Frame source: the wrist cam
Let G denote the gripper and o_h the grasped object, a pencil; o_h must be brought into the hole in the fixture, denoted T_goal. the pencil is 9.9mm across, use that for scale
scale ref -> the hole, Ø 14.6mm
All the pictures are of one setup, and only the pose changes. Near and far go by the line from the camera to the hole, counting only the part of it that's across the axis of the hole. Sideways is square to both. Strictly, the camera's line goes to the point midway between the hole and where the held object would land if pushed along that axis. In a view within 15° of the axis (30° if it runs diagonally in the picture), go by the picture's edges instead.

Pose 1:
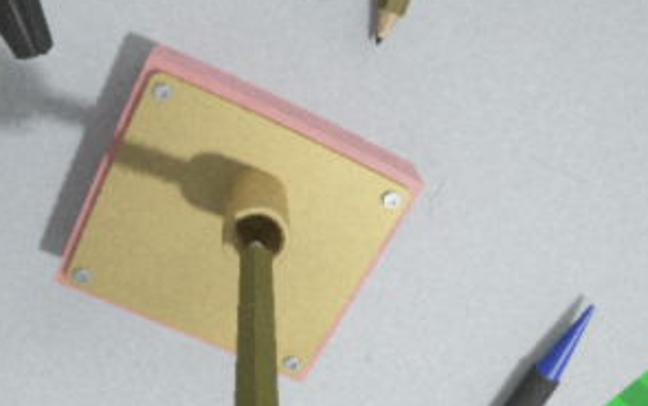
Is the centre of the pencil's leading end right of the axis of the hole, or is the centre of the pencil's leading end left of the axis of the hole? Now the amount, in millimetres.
0 mm
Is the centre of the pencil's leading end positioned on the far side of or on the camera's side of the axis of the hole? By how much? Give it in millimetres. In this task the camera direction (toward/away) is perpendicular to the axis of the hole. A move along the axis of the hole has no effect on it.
0 mm
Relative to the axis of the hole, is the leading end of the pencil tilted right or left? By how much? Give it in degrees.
0 deg
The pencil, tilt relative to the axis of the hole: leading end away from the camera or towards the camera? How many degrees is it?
0 deg
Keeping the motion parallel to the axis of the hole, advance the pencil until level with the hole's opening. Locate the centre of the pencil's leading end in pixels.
(256, 239)

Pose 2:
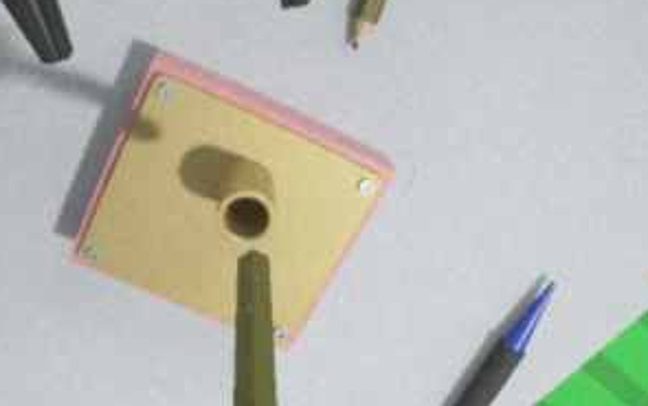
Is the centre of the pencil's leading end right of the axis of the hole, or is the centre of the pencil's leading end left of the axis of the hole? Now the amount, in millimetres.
right, 2 mm
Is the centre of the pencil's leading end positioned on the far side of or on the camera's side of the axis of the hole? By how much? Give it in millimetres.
camera's side, 6 mm
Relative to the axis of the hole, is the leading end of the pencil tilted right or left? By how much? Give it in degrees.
0 deg
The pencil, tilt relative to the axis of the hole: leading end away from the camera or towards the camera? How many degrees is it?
away, 1 deg
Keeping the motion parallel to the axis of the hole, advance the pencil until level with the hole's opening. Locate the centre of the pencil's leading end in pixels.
(253, 201)

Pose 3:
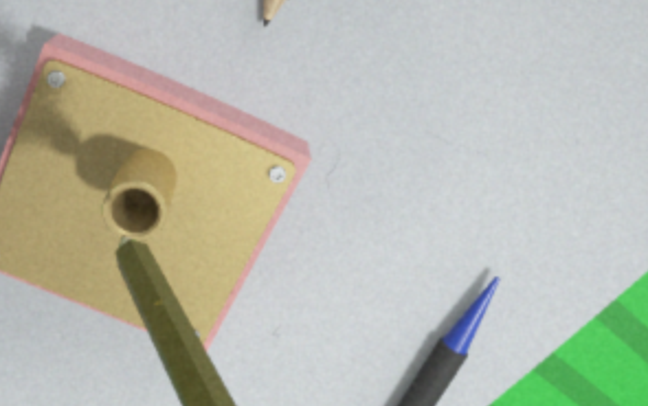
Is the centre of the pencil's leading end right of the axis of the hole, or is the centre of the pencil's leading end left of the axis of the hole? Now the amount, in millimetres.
left, 1 mm
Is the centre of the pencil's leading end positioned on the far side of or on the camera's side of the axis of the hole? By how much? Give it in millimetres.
camera's side, 2 mm
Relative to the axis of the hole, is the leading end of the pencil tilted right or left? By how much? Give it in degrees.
left, 19 deg
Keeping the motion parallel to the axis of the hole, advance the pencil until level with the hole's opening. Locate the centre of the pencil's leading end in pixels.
(134, 206)

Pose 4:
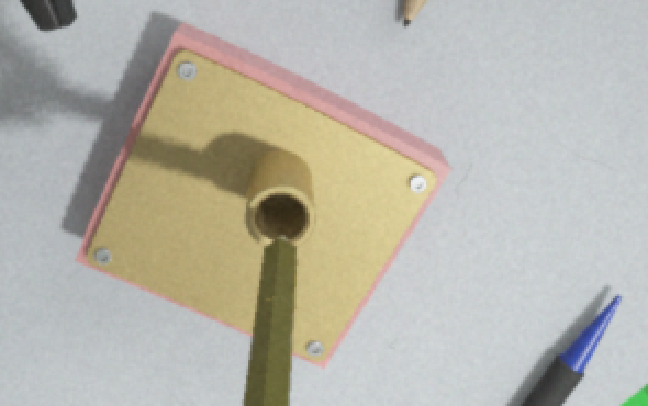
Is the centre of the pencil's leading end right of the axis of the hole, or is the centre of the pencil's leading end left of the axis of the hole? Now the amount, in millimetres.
right, 1 mm
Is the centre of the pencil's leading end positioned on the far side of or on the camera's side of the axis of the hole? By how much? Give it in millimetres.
far side, 4 mm
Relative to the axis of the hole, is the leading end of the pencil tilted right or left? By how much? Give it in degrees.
right, 2 deg
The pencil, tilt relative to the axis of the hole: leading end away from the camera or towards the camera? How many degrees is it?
0 deg
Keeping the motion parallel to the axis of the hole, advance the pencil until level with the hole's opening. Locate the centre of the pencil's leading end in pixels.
(282, 233)

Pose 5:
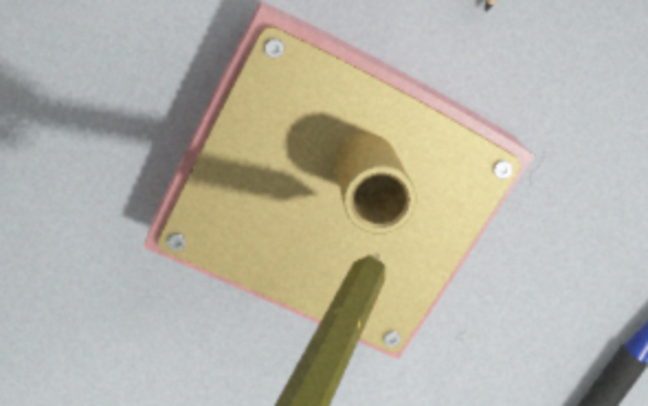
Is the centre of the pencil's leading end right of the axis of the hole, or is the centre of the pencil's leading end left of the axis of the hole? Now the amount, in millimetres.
left, 6 mm
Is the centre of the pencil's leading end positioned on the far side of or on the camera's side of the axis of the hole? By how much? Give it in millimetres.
far side, 15 mm
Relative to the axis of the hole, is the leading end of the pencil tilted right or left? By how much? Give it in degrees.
right, 16 deg
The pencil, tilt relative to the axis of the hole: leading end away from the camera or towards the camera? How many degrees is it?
away, 8 deg
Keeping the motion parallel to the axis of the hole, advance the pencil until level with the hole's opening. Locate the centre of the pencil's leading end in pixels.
(376, 253)

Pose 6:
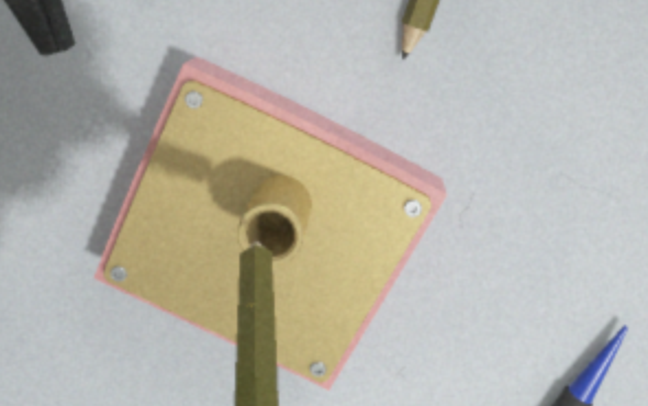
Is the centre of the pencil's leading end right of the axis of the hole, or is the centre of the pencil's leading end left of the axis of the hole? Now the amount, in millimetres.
left, 3 mm
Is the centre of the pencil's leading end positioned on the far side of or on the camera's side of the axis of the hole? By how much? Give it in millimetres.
camera's side, 1 mm
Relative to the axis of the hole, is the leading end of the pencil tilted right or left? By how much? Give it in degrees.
left, 9 deg
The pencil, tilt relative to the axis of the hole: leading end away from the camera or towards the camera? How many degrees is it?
towards, 1 deg
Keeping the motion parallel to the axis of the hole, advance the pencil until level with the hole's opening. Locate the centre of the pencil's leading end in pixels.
(262, 227)

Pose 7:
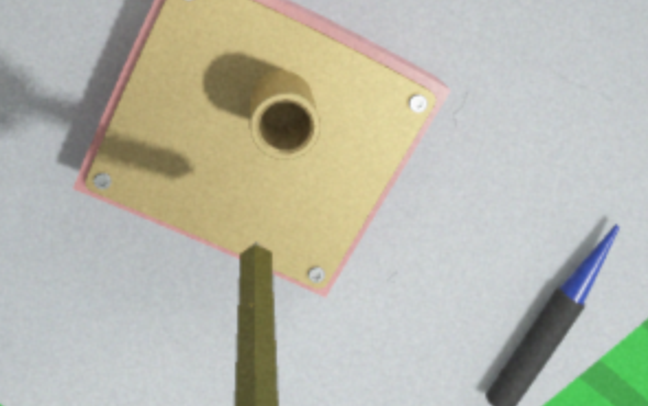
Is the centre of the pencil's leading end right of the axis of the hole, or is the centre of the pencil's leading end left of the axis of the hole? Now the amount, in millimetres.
left, 10 mm
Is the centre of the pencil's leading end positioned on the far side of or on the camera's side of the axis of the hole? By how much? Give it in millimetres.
far side, 30 mm
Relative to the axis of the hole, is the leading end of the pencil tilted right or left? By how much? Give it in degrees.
0 deg
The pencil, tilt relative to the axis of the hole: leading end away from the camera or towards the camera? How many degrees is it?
0 deg
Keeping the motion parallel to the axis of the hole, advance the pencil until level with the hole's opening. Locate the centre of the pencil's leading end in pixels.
(256, 226)

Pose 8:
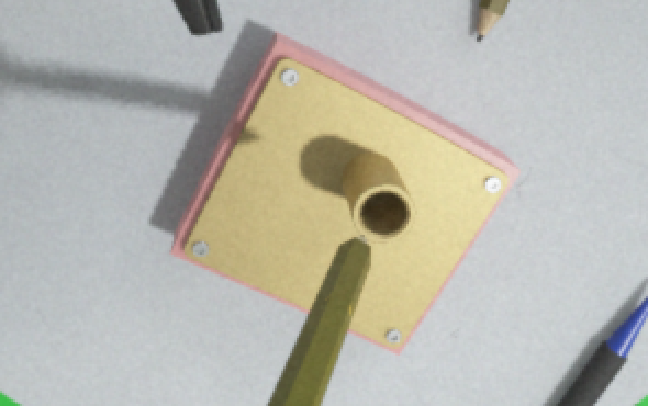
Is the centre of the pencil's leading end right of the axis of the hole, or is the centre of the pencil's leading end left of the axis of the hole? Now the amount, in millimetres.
left, 8 mm
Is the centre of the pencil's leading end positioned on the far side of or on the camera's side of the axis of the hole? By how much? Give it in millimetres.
camera's side, 7 mm
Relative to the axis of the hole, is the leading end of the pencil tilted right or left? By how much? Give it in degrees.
right, 15 deg
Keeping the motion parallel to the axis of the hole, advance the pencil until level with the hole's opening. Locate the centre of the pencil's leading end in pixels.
(352, 202)
